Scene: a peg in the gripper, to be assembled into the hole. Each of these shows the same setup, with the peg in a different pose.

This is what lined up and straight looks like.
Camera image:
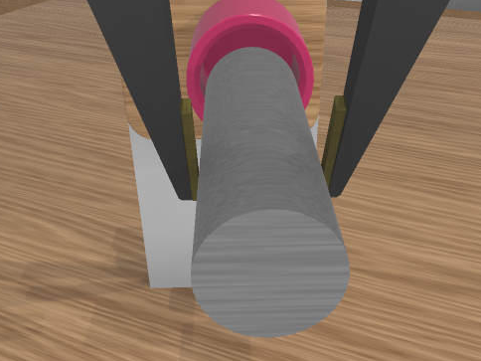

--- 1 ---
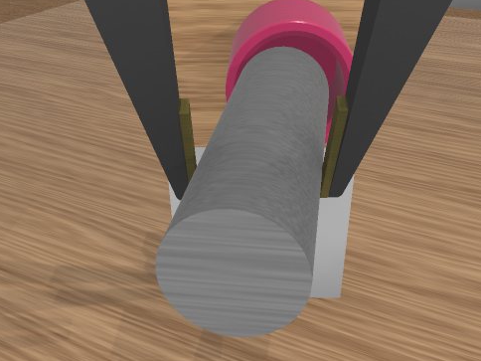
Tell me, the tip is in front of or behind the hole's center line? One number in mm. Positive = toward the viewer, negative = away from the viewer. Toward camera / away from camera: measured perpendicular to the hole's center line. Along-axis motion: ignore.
0.5
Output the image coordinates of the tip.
(282,94)
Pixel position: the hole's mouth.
(291,92)
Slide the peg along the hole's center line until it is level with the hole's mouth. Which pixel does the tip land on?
(282,92)
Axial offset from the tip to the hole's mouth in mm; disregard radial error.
2.2 mm

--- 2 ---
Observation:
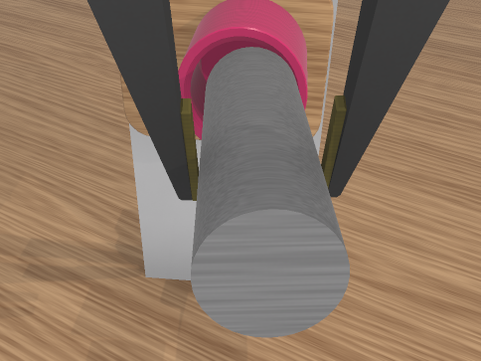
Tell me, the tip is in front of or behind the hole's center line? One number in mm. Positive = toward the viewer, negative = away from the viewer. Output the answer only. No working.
2.2
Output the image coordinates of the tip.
(251,94)
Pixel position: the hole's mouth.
(241,96)
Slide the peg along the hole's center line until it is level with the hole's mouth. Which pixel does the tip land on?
(251,91)
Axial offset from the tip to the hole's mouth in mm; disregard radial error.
2.2 mm

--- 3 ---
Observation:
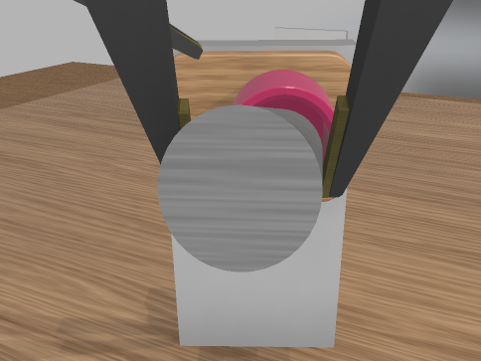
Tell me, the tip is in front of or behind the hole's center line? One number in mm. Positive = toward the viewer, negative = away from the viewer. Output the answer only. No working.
2.5
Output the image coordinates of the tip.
(278,154)
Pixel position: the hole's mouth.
(283,148)
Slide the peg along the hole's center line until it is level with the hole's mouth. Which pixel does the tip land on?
(277,142)
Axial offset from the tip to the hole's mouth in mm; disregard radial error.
14.6 mm

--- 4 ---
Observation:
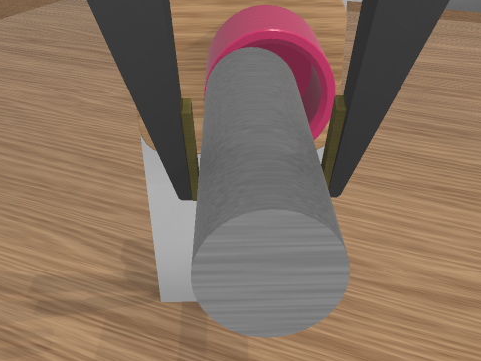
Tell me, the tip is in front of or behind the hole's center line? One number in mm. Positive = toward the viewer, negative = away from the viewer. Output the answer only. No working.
3.3
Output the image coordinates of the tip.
(251,94)
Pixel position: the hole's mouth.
(269,99)
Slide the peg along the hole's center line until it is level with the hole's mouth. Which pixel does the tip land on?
(251,92)
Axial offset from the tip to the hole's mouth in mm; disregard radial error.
2.3 mm

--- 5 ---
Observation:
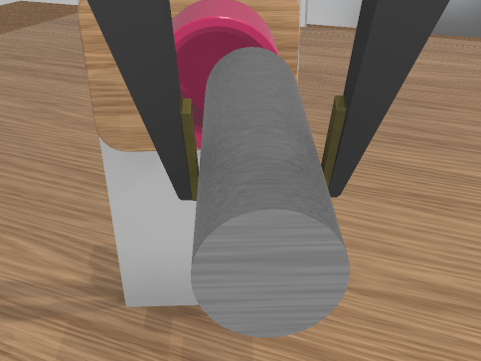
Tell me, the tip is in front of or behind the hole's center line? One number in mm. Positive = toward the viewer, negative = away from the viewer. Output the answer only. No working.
-2.1
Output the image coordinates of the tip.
(251,94)
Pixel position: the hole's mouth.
(218,88)
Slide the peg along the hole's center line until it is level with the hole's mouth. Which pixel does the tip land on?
(251,92)
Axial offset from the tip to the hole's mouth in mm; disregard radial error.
1.9 mm

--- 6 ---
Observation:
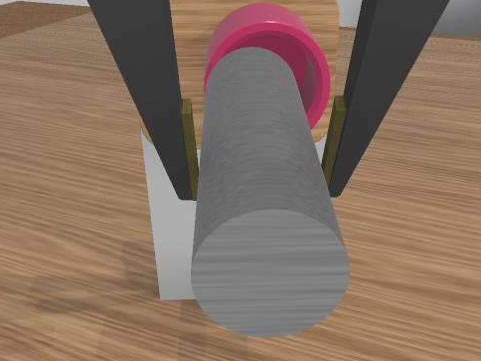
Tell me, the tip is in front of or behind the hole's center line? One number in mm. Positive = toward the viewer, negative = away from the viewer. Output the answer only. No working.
3.2
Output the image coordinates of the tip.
(251,94)
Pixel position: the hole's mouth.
(267,89)
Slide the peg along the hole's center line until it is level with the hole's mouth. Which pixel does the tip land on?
(249,84)
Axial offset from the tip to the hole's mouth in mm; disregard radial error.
12.1 mm

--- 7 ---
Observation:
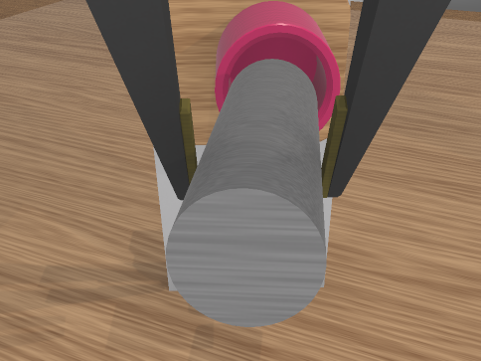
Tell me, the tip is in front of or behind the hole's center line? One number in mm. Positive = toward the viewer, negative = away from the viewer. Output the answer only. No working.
-0.1
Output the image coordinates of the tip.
(271,106)
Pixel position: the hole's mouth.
(277,90)
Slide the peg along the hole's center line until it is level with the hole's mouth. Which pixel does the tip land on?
(269,92)
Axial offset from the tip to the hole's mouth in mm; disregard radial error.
13.4 mm
